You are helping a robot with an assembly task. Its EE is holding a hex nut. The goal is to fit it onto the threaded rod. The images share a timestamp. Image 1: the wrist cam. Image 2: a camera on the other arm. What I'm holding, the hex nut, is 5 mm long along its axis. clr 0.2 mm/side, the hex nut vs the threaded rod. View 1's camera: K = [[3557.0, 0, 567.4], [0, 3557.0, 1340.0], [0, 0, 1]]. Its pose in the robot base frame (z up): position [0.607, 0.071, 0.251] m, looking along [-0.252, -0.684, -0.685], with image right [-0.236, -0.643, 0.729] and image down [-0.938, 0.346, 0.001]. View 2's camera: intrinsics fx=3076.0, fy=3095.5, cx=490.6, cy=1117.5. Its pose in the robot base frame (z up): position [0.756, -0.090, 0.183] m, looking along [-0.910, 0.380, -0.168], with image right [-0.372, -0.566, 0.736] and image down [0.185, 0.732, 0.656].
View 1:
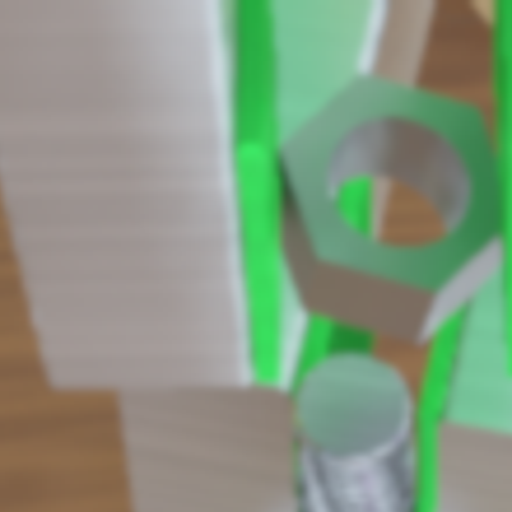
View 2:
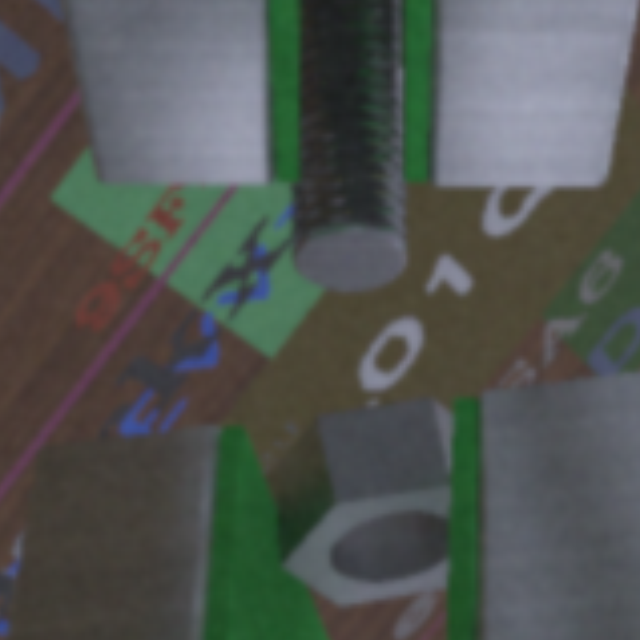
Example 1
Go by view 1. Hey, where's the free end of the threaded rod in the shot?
[352, 406]
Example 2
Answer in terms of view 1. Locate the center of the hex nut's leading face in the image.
[380, 239]
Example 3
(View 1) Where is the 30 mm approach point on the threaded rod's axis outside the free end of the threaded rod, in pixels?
[332, 66]
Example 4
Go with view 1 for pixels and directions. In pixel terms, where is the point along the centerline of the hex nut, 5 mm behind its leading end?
[398, 182]
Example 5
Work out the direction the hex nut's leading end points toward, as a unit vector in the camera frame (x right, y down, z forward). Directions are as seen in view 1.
[-0.22, 0.21, 0.95]
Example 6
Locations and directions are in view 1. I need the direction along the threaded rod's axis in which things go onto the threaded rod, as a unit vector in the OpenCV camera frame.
[-0.03, 0.21, 0.98]
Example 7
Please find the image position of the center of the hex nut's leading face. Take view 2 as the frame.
[374, 456]
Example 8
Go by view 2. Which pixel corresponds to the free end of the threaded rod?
[349, 262]
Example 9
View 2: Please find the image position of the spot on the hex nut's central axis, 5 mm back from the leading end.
[394, 545]
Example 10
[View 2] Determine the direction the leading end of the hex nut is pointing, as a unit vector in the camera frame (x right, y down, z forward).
[-0.20, -0.92, 0.32]
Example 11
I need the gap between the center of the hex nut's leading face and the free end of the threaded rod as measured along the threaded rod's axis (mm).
12.4 mm
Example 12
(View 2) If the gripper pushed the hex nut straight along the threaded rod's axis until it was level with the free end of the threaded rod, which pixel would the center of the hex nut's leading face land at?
[371, 235]
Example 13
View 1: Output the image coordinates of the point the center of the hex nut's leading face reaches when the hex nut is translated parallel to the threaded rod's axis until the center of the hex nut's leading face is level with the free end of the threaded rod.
[385, 367]
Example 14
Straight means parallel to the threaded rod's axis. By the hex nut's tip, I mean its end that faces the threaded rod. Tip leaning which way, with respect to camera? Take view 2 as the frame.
Away from the camera.
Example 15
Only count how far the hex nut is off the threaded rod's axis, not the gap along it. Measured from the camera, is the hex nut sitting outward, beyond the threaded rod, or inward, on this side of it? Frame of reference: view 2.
Inward
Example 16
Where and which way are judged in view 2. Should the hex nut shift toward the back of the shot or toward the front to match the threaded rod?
Toward the back
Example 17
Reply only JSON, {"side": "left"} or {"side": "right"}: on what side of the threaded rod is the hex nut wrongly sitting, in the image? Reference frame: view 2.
{"side": "right"}
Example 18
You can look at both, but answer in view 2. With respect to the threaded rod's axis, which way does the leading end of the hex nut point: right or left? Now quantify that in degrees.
left, 10°
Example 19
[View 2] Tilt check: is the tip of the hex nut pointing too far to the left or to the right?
left
